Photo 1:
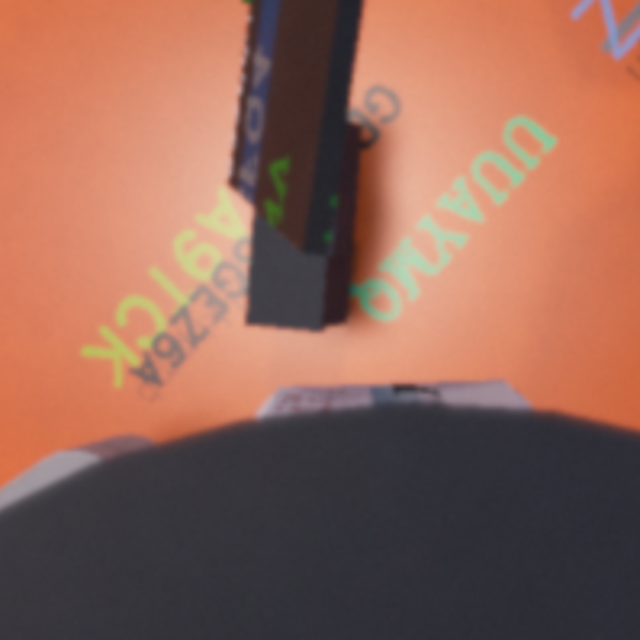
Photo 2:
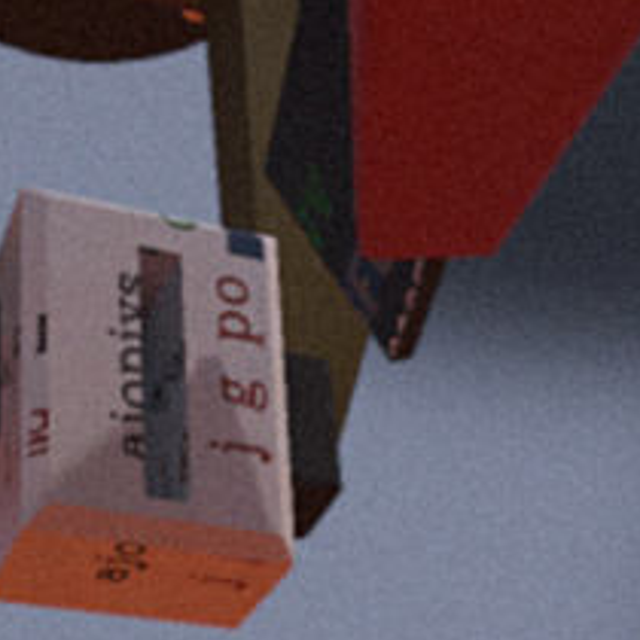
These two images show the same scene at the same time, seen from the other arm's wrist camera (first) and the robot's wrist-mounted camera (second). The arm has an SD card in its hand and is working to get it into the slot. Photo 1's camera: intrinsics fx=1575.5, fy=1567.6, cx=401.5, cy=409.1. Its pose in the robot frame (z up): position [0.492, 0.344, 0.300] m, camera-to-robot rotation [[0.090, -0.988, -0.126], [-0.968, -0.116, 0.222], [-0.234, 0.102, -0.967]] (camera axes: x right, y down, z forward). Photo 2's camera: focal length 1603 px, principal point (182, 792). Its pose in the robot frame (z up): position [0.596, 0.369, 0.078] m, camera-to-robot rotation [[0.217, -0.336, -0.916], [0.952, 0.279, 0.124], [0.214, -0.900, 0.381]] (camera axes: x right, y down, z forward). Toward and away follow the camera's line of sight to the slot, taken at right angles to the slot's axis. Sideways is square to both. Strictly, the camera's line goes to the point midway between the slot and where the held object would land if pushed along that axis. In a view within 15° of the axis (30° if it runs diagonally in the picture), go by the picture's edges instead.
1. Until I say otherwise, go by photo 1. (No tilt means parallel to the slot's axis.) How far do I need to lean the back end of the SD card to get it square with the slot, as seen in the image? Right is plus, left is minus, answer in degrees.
-10°
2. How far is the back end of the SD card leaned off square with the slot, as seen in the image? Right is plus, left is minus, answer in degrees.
10°
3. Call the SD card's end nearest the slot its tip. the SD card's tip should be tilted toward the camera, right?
yes
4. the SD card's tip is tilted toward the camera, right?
no
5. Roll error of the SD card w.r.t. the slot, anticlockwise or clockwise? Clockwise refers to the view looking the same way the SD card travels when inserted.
Anticlockwise
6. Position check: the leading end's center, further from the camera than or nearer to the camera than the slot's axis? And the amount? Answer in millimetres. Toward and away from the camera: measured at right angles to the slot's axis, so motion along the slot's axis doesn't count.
2 mm nearer
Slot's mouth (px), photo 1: (395, 398)
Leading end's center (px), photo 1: (273, 218)
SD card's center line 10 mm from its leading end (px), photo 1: (289, 100)
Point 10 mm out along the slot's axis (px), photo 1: (392, 283)
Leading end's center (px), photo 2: (334, 263)
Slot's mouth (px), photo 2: (163, 371)
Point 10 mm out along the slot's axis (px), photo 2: (201, 307)
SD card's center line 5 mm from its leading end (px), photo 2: (348, 215)
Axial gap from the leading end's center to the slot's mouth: 16 mm
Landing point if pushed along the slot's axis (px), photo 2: (263, 365)
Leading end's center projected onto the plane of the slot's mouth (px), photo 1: (280, 404)
